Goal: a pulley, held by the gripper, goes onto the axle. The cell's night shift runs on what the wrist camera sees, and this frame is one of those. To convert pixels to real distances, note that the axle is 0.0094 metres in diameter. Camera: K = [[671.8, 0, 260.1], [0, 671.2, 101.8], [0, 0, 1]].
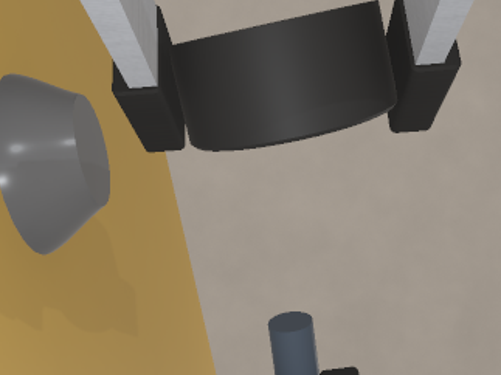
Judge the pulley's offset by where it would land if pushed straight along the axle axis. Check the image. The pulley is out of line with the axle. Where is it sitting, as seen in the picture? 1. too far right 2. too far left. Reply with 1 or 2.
1
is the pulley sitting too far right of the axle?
yes
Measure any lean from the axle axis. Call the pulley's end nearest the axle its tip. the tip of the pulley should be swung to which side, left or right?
left
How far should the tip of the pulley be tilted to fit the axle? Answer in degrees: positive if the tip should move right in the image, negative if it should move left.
-5°
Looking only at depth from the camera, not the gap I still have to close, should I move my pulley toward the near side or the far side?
Toward the far side.
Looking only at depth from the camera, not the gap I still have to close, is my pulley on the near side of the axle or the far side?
It's on the near side.
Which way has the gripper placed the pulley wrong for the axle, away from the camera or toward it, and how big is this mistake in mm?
Toward the camera, 6 mm.
